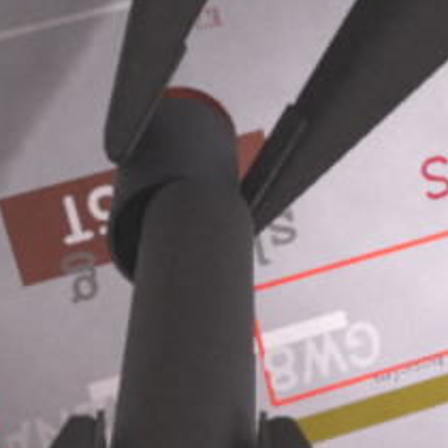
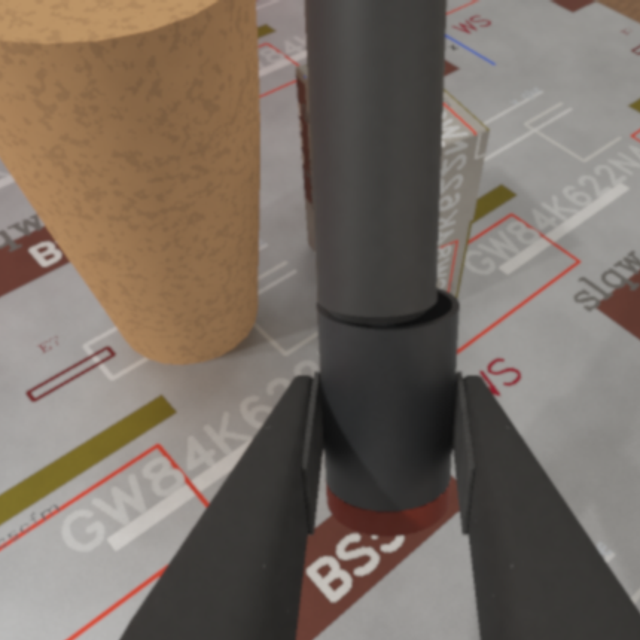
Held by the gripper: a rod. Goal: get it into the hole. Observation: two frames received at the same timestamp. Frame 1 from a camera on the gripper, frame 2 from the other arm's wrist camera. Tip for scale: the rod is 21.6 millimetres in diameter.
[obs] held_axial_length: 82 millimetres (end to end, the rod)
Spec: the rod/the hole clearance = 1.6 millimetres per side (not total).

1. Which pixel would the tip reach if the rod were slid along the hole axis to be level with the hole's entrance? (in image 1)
[198, 219]

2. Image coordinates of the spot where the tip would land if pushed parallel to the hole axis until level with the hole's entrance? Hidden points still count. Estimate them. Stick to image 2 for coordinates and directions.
[377, 314]

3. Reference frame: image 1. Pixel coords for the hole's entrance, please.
[173, 239]

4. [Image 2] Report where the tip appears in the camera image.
[377, 308]

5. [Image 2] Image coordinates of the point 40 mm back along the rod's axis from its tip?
[376, 63]

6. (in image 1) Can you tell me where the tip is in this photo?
[198, 222]

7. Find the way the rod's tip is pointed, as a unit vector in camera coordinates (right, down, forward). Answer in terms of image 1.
[0.04, -0.69, 0.73]

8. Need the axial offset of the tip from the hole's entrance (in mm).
1 mm

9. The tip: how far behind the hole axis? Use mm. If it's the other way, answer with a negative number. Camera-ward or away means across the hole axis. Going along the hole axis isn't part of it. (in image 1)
-5

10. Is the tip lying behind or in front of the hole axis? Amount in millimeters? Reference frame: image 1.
In front, 5 mm

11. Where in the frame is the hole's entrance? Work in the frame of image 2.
[388, 302]

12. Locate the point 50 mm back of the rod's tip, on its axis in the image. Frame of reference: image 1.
[188, 382]

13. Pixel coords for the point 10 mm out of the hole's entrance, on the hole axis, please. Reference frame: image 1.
[172, 265]

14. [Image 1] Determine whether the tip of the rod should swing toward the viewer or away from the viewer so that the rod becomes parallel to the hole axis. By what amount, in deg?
Away, 2°

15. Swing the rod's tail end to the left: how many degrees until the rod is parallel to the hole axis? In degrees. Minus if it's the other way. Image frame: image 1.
-1

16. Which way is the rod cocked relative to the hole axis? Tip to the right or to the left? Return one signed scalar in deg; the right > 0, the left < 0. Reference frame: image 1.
1
